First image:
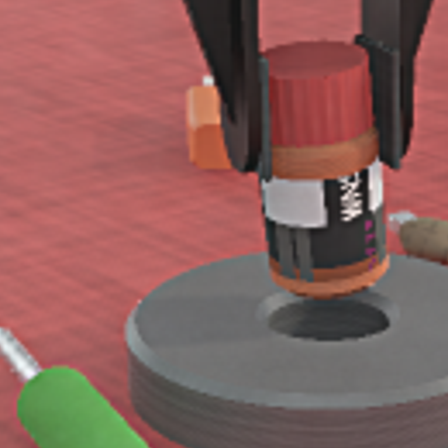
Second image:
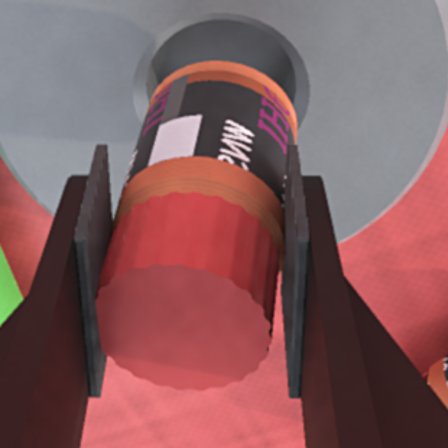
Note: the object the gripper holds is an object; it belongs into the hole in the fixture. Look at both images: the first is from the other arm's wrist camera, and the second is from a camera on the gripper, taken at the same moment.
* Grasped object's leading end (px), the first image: [330, 277]
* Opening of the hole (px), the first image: [328, 312]
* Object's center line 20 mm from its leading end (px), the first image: [320, 176]
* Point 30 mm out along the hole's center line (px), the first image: [328, 155]
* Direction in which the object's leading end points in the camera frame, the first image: [0.07, 0.87, 0.49]
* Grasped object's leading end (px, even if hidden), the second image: [223, 118]
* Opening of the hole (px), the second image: [221, 94]
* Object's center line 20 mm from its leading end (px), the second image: [205, 207]
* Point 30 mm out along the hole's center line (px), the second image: [219, 217]
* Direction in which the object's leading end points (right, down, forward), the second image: [0.12, -0.64, 0.76]
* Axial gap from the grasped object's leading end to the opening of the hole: 7 mm
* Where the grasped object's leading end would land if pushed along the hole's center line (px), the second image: [223, 94]
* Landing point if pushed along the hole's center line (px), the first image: [330, 311]
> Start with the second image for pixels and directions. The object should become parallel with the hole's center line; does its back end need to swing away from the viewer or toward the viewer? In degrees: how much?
3° toward
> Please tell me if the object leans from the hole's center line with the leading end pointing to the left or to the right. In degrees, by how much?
6° right
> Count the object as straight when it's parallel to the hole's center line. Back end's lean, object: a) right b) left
b
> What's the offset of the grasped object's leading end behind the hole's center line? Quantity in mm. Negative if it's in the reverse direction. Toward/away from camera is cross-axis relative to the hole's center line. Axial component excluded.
0
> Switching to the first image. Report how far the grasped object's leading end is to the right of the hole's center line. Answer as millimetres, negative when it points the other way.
0
